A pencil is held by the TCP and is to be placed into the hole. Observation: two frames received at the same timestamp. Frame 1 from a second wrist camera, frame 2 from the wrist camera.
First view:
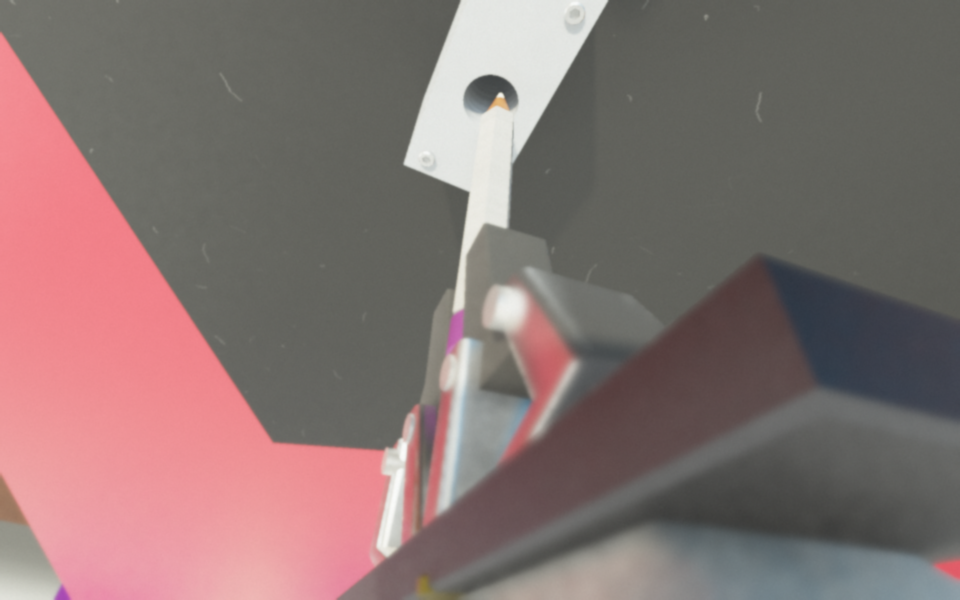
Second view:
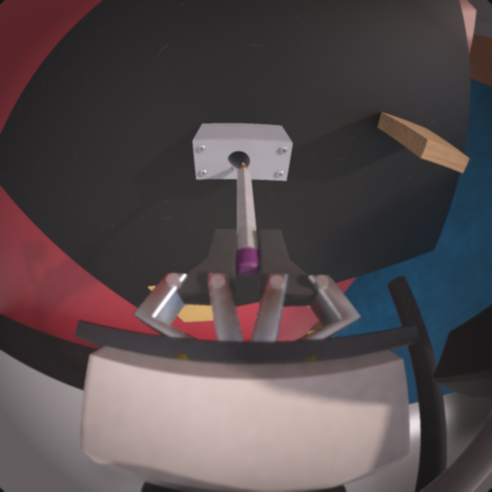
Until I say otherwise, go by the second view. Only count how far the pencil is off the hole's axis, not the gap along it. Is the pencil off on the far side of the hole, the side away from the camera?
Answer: Yes
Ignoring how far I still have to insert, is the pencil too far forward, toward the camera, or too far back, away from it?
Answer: It's too far back.
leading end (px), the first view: [500, 94]
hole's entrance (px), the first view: [490, 102]
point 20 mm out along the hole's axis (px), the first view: [485, 142]
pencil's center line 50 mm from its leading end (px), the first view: [489, 213]
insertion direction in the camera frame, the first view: [0.07, -0.74, 0.66]
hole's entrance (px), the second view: [238, 161]
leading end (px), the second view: [243, 163]
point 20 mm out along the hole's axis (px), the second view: [238, 175]
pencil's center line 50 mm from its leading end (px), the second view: [245, 209]
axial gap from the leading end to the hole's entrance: 0.000 m
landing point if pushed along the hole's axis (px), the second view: [243, 163]
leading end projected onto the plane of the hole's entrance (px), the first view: [500, 94]
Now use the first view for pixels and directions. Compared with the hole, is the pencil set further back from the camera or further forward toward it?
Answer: Further forward
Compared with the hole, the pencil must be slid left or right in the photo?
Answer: Left
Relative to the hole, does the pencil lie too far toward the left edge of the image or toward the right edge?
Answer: It lies too far toward the right edge.
